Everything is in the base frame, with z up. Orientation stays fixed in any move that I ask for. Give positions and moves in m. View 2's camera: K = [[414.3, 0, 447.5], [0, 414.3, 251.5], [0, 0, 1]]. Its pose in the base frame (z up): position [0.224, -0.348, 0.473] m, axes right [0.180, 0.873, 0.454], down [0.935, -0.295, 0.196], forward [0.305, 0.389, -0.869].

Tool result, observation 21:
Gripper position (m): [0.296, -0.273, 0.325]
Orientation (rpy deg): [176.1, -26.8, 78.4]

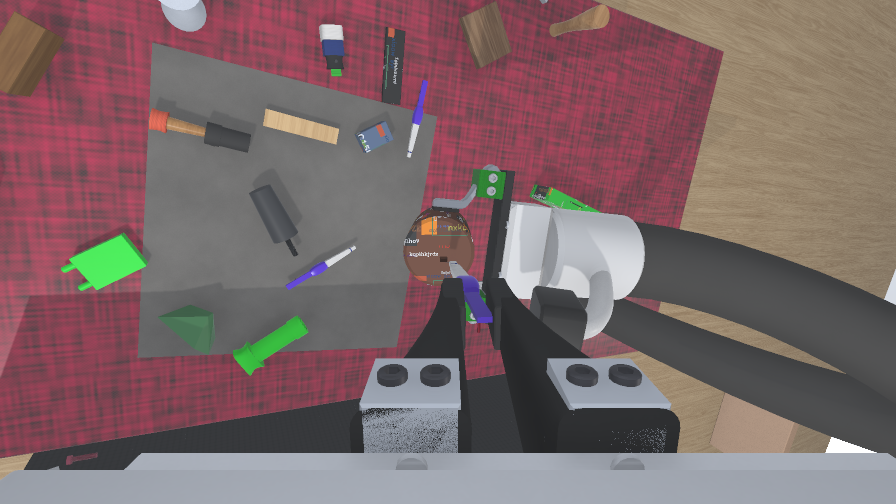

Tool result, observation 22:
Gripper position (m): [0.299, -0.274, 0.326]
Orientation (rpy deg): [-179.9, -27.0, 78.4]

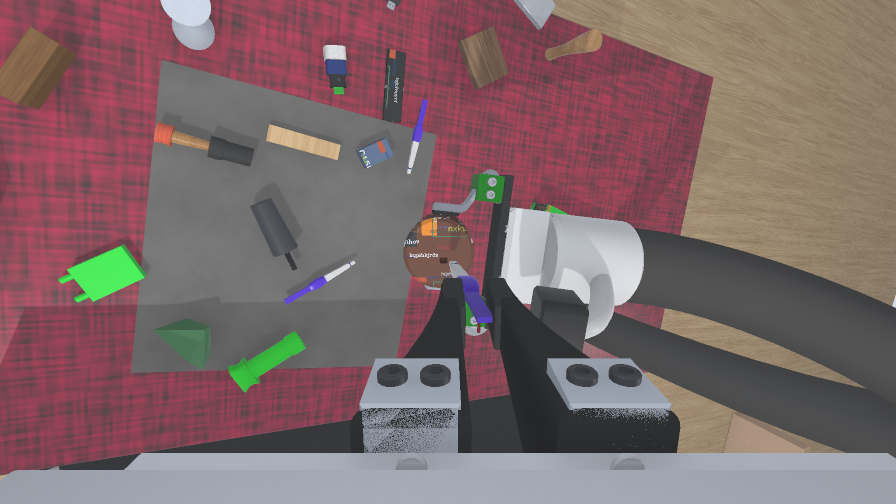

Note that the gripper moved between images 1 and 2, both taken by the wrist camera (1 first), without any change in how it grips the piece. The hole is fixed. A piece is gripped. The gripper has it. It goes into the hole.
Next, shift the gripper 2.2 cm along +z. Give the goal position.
[0.299, -0.274, 0.348]
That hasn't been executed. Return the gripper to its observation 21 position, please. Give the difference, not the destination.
[-0.003, 0.001, -0.001]
